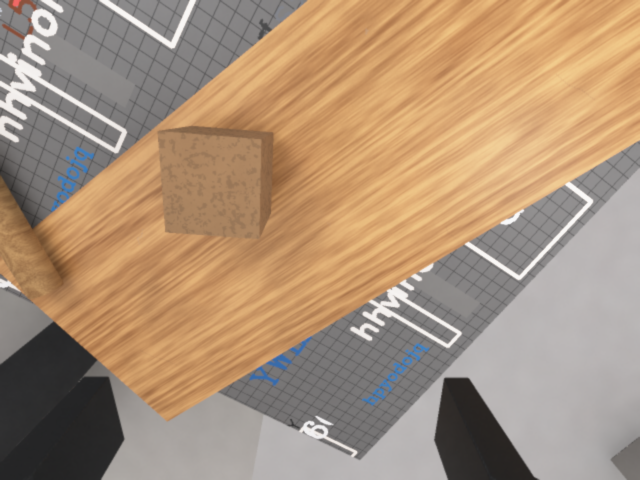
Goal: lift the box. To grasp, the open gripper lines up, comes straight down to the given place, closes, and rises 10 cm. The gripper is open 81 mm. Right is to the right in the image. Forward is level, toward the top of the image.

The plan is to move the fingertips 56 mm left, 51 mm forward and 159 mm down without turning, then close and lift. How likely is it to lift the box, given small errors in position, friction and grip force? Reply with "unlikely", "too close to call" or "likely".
likely
